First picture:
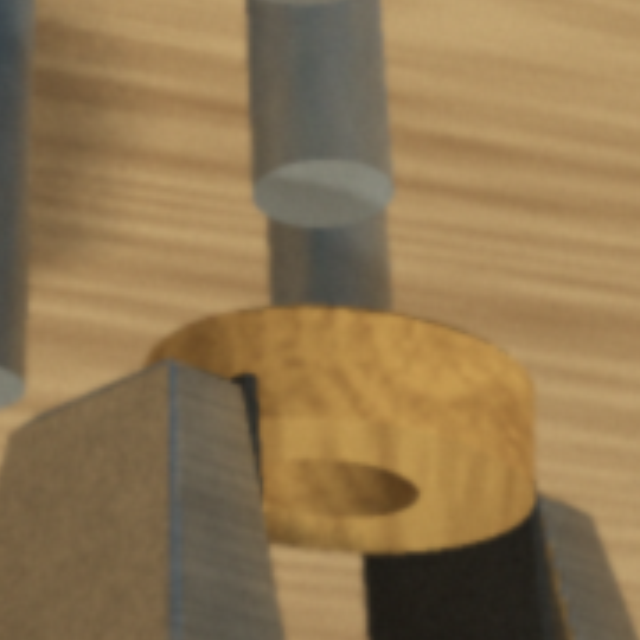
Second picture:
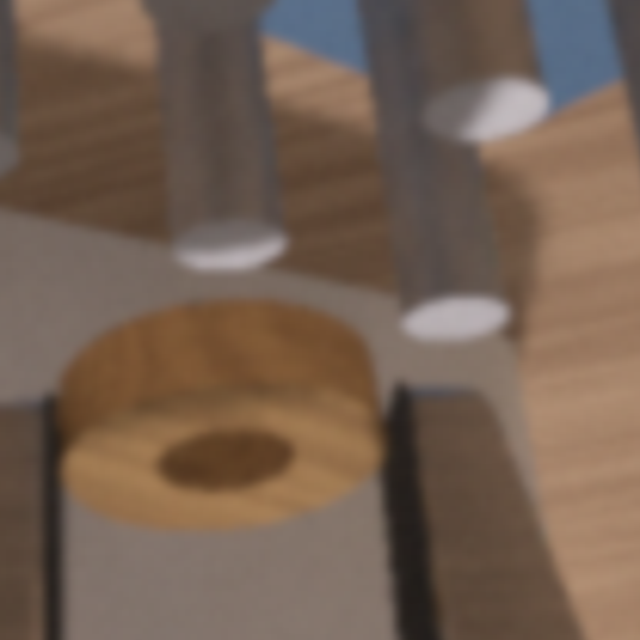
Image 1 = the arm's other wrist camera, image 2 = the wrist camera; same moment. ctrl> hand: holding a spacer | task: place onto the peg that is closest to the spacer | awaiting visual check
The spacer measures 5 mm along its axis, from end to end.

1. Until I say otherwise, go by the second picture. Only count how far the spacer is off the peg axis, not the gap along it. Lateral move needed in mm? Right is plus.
1.5 mm
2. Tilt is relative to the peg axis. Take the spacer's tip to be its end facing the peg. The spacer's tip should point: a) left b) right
b
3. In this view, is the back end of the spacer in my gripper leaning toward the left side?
No
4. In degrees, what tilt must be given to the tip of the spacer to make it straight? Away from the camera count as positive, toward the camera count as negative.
-6°
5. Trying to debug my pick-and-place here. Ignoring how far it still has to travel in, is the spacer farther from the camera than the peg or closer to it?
Closer
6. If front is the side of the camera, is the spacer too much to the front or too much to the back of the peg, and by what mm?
Too much to the front, 1.1 mm.
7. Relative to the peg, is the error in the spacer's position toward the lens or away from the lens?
Toward the lens
